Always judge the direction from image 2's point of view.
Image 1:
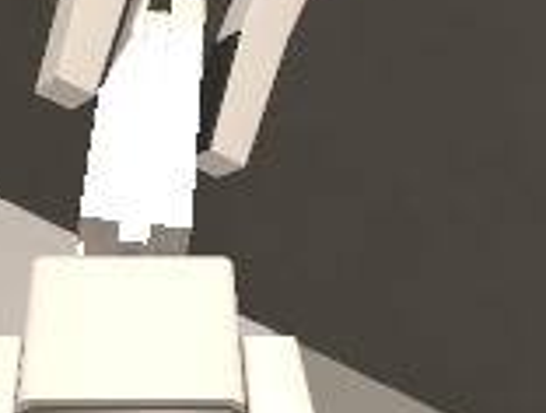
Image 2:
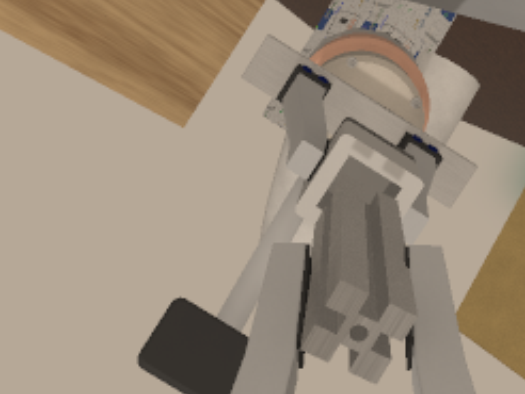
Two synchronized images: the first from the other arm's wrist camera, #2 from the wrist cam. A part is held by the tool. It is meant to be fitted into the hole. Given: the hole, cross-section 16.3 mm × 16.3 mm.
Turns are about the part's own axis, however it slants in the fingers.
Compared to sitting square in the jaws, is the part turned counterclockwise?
no
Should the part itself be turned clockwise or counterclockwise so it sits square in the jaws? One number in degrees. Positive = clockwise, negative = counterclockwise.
-27
